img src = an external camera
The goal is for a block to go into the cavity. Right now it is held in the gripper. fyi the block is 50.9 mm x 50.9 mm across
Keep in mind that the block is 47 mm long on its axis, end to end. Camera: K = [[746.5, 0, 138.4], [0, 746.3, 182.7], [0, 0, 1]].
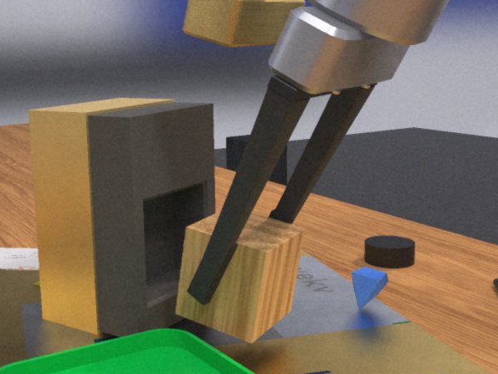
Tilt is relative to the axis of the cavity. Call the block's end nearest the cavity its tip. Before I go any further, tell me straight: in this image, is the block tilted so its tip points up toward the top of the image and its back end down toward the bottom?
Yes
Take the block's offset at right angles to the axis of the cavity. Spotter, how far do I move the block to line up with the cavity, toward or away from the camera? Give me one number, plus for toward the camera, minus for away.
+2.2 mm
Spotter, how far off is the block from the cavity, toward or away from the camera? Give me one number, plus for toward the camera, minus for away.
-2.2 mm
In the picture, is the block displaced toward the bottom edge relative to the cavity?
Yes
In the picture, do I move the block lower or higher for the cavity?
Move it higher in the picture.
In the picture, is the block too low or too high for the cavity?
It's too low in the picture.
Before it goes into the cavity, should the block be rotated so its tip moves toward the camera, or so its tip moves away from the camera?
It should be rotated so its tip moves away from the camera.
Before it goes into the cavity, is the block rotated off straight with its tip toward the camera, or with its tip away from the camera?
It's rotated with its tip toward the camera.
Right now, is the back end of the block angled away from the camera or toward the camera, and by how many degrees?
Away from the camera, 8 degrees
